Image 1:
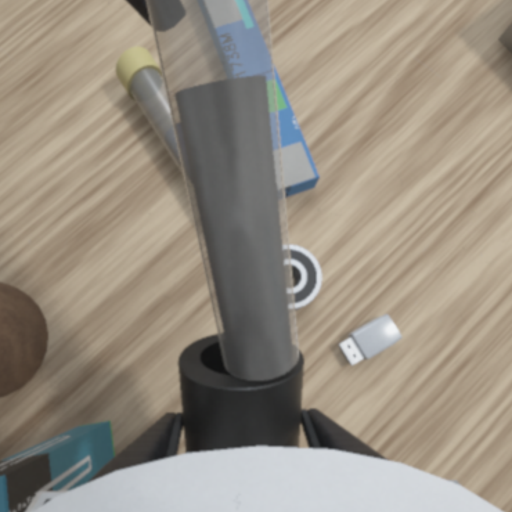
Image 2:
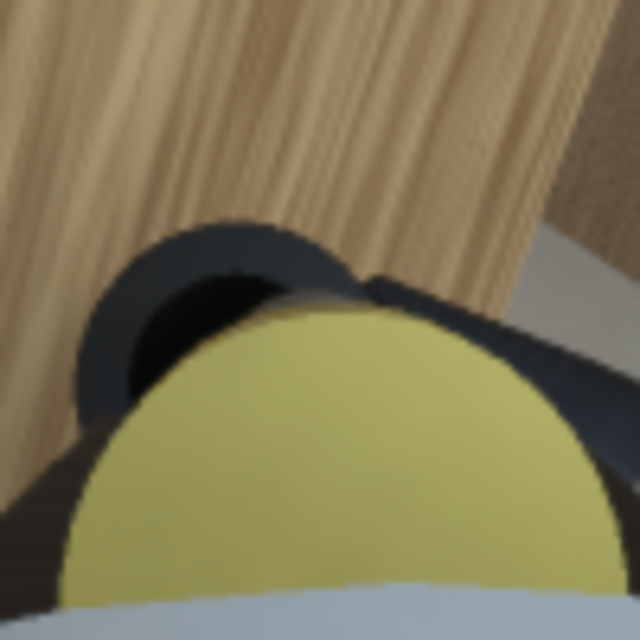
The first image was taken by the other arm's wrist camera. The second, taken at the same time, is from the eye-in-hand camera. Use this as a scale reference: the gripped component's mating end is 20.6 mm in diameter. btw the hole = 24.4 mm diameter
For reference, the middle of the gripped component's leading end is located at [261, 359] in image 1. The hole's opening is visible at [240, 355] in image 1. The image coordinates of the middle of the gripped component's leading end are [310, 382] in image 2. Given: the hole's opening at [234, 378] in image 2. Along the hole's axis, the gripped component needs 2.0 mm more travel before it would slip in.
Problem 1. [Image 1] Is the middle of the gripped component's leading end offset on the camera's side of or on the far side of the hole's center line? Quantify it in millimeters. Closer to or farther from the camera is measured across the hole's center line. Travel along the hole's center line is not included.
camera's side, 6.5 mm
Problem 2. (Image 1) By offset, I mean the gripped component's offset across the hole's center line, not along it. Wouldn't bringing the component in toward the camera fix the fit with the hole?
No
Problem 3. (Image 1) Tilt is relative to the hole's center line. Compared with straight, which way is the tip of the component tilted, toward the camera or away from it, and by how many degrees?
Away from the camera, 8°
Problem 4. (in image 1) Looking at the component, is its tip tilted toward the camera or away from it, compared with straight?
away
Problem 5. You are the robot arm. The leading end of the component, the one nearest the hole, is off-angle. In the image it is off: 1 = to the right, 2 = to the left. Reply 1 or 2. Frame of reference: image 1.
1
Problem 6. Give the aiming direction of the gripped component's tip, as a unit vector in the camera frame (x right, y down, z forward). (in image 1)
[0.16, 0.86, 0.48]
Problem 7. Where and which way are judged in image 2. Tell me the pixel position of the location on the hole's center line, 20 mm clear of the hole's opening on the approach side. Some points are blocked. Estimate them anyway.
[228, 354]
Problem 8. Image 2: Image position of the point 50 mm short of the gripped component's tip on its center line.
[318, 431]
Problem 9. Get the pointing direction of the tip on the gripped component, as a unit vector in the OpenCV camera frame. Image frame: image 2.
[-0.02, 0.15, 0.99]
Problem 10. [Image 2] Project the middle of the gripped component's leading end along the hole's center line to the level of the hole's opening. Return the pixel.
[309, 384]
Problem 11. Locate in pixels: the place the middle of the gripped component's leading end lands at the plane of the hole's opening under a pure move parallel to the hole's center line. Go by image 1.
[261, 365]
